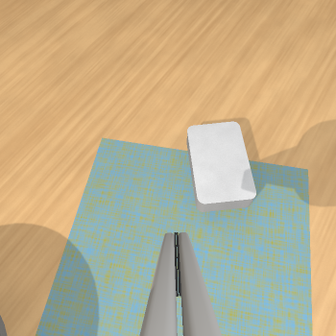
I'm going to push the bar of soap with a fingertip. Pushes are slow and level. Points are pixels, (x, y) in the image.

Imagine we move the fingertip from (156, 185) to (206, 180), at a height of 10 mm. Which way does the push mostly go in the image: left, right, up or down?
right

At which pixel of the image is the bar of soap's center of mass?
(218, 165)

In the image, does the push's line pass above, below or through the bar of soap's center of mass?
Below it

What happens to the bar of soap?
It slides, and turns counterclockwise by about 15° (seen from above).
